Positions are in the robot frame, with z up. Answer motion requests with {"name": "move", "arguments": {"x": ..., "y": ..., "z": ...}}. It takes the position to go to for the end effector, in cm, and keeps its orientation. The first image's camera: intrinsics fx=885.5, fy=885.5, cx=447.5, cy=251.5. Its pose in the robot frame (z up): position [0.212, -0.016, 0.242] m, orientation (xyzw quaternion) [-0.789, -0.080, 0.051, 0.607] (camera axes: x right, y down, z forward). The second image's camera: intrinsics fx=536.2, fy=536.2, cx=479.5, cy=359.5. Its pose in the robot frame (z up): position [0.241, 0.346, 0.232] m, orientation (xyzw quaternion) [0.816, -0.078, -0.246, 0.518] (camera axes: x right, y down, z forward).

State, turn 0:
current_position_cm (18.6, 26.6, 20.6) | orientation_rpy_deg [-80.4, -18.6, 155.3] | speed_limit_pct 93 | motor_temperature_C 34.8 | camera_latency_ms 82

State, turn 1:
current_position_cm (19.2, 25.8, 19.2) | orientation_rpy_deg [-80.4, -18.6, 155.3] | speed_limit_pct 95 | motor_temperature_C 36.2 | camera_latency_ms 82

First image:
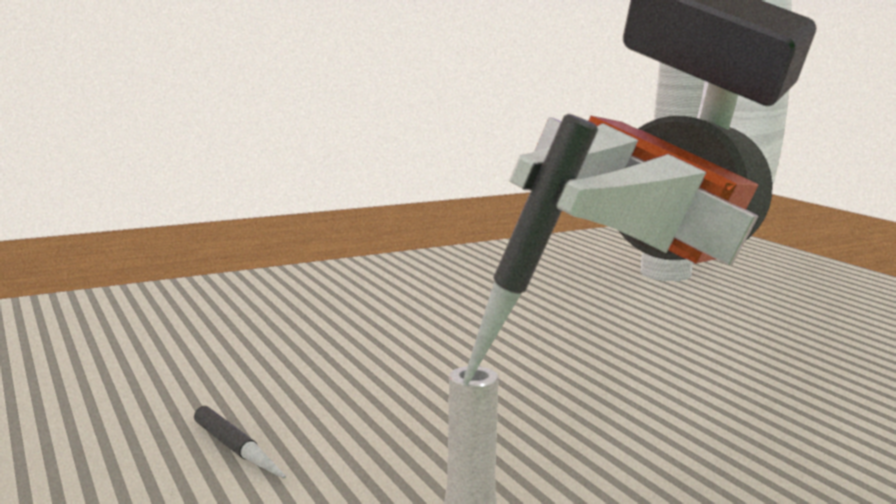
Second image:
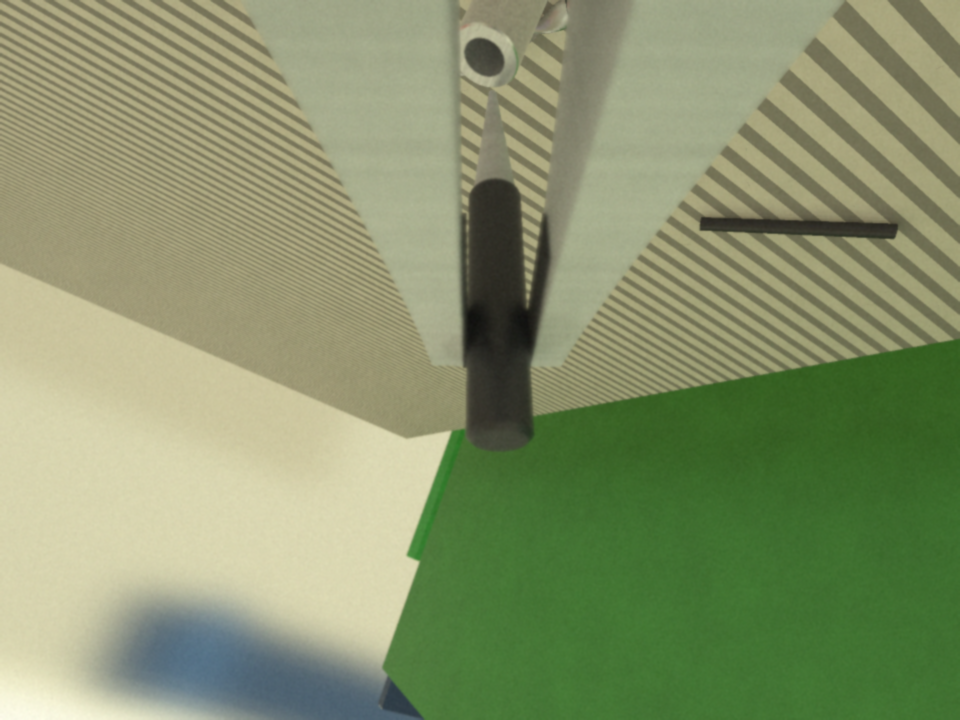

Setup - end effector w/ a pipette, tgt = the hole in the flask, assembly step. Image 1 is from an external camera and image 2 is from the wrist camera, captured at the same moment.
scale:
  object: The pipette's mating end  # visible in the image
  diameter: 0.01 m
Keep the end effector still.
{"name": "move", "arguments": {"x": 19.2, "y": 25.8, "z": 19.2}}
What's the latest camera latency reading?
82 ms
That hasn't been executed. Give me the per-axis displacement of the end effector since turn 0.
(0.6, -0.8, -1.4)
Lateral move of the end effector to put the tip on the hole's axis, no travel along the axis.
{"name": "move", "arguments": {"x": 19.4, "y": 26.8, "z": 19.2}}
